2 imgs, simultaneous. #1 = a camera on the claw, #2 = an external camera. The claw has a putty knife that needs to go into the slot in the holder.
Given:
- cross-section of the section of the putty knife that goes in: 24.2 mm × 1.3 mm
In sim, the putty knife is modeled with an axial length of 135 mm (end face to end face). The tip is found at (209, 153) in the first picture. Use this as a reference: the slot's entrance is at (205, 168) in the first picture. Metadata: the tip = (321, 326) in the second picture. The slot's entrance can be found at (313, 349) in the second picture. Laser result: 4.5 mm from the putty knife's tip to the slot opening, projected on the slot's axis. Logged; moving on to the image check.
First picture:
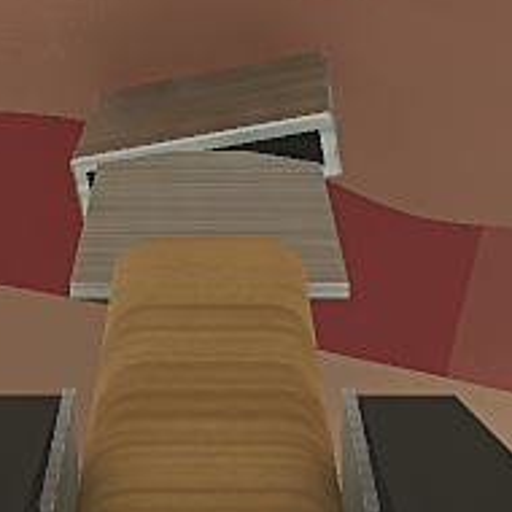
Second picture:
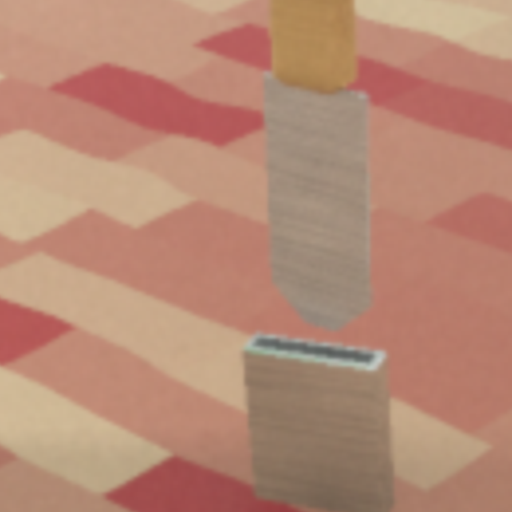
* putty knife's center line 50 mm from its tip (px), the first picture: (209, 271)
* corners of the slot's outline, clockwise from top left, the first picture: (86, 172), (319, 129), (325, 165), (94, 207)
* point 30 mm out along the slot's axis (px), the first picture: (195, 237)
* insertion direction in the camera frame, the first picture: [0.03, -0.35, 0.94]
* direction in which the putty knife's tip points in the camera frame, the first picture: [0.00, -0.33, 0.94]
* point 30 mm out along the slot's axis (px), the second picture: (304, 225)
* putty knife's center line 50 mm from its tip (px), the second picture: (315, 113)
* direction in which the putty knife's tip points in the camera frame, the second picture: [0.11, 0.86, 0.50]
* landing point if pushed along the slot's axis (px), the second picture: (323, 344)
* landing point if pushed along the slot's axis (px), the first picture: (210, 144)
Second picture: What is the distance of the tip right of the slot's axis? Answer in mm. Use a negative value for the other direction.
2
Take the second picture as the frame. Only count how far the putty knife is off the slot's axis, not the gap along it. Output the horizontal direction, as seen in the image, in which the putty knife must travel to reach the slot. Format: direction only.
left
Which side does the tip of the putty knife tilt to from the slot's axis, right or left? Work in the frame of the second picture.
left
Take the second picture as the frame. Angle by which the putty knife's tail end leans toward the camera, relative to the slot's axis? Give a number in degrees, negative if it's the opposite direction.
0.3
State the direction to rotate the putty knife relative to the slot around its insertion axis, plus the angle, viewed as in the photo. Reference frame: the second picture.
counterclockwise, 11.0°
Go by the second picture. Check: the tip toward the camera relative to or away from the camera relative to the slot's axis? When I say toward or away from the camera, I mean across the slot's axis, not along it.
away
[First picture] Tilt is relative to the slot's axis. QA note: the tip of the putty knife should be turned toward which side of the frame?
Right
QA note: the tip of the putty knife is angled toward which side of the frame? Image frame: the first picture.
Left
